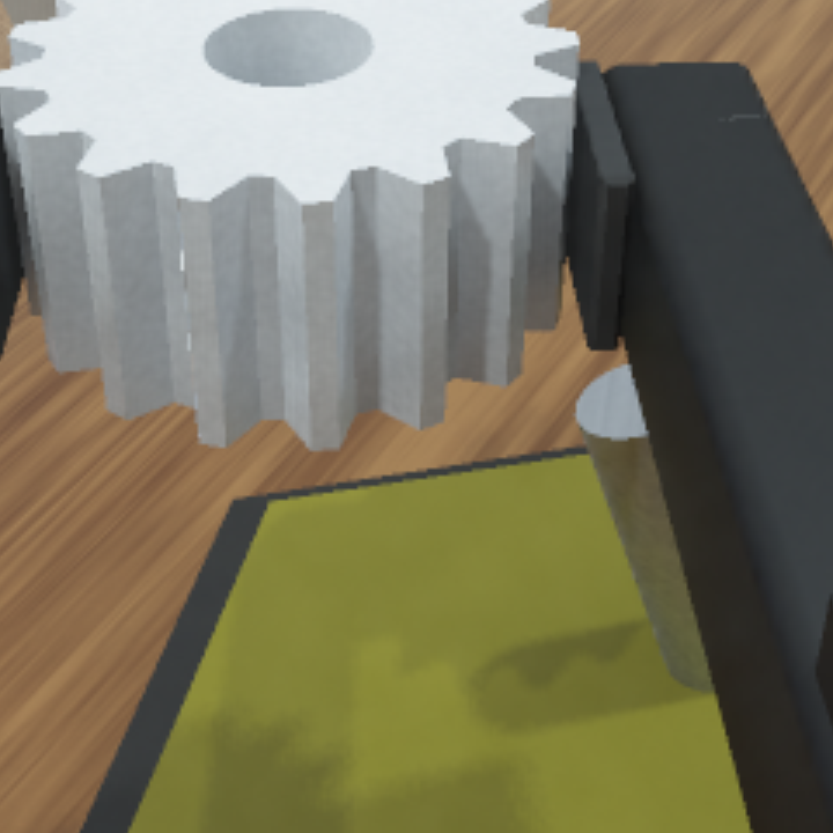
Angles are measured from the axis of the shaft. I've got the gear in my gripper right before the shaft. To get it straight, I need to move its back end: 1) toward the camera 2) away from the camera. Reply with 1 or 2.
2
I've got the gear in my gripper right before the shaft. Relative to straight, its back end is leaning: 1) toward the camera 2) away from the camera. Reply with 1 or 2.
1
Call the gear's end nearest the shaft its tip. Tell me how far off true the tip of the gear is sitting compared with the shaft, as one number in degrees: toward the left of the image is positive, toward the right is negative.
17.8°
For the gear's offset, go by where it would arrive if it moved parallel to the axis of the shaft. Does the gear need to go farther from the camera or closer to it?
Farther from the camera, by 10.1 mm.
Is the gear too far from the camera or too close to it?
Too close to the camera, by 10.1 mm.
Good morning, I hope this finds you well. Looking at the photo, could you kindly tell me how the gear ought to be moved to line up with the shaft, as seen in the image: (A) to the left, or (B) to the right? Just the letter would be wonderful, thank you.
B
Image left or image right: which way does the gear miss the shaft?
Image left
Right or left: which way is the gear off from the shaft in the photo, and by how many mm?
Left, 23.7 mm
